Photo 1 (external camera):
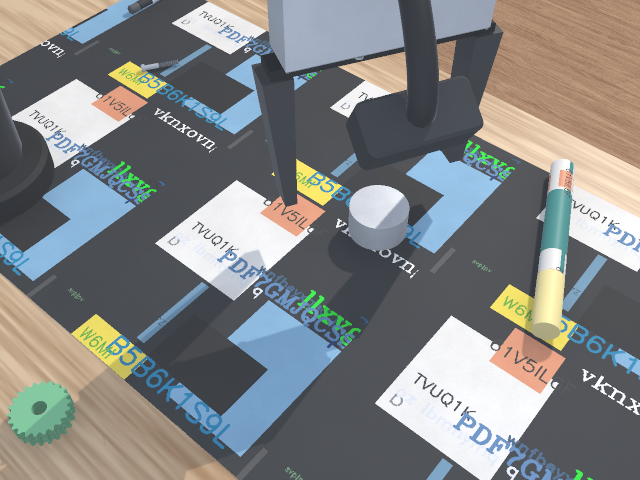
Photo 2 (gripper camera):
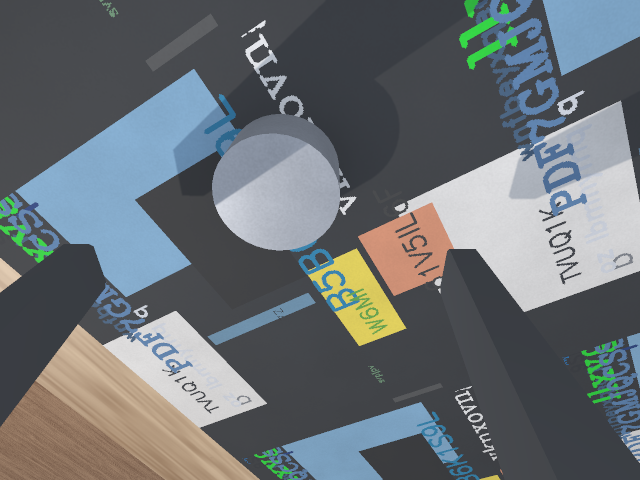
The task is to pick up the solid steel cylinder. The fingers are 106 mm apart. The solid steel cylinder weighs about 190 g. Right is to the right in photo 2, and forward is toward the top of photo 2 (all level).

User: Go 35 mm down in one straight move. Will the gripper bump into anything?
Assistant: Yes.
